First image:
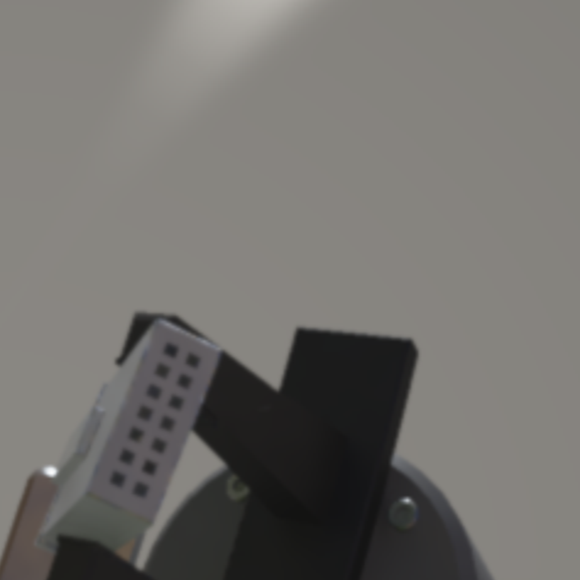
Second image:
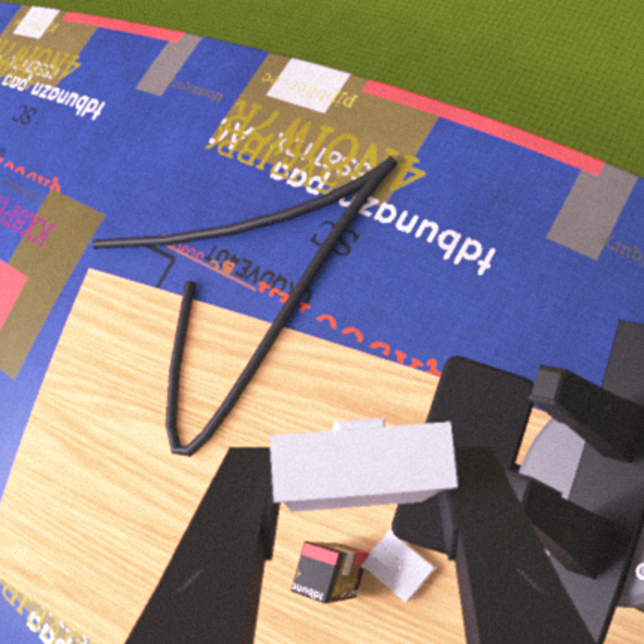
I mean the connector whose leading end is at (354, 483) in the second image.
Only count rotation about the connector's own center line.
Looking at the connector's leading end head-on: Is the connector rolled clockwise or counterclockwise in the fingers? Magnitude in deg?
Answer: 5 deg clockwise

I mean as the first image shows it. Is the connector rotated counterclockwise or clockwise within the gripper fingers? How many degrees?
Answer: 5 deg clockwise

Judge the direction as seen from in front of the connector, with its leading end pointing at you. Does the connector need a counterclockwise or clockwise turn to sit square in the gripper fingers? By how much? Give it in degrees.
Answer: 5 deg counterclockwise

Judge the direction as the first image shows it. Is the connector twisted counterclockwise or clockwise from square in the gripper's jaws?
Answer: Clockwise

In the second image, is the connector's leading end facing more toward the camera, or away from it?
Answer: Away
